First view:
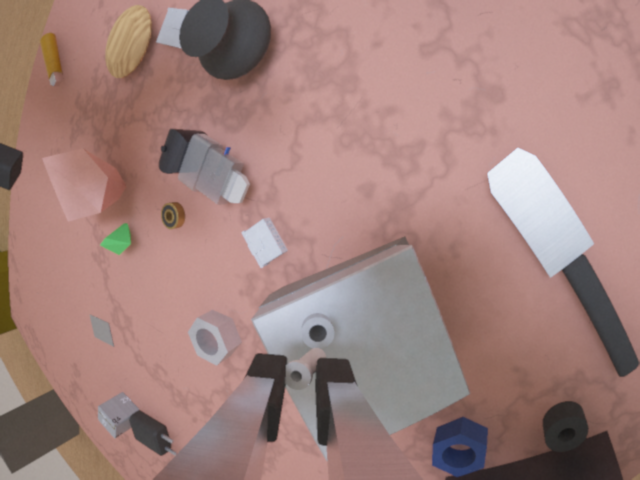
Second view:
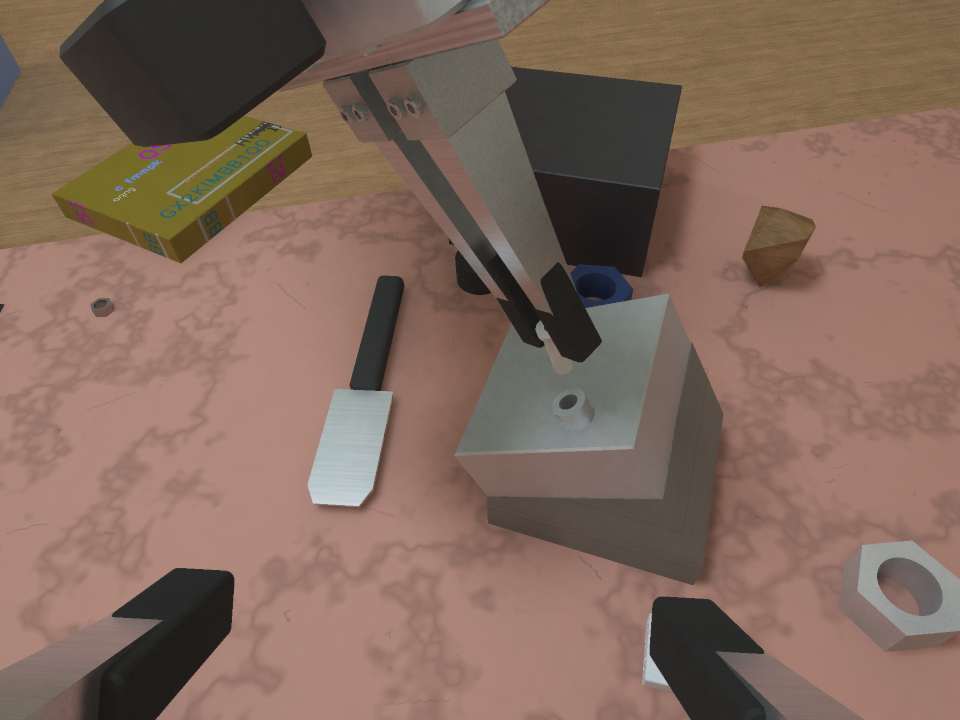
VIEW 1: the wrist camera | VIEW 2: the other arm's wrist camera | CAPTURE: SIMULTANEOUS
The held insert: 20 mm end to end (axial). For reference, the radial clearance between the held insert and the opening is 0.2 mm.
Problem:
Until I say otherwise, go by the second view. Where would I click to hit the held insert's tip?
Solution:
x=563, y=366
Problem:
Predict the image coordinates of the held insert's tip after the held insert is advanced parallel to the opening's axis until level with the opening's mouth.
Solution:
x=578, y=391
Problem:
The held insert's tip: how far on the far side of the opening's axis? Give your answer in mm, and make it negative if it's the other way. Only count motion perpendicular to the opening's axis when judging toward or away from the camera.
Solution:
1.9
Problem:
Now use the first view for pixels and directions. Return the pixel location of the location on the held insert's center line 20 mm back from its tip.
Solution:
x=296, y=375
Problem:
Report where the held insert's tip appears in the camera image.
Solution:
x=316, y=356
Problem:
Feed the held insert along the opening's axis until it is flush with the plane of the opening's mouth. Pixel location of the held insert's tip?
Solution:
x=316, y=346
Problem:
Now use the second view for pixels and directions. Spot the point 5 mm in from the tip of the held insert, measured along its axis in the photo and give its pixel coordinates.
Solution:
x=560, y=357
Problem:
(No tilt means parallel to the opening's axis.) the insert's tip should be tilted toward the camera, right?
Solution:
yes
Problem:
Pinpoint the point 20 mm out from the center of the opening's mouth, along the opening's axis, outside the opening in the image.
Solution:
x=541, y=359
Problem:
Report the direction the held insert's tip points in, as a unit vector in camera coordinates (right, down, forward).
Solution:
[0.30, 0.57, 0.76]
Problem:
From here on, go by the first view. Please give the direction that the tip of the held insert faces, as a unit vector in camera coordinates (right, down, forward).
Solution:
[0.27, 0.04, 0.96]
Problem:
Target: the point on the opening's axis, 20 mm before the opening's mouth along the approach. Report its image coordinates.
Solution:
x=319, y=349
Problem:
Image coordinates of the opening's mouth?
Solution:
x=317, y=333
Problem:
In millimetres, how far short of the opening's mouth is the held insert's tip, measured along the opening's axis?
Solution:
12.0 mm
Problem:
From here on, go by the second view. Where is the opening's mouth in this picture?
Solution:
x=568, y=401
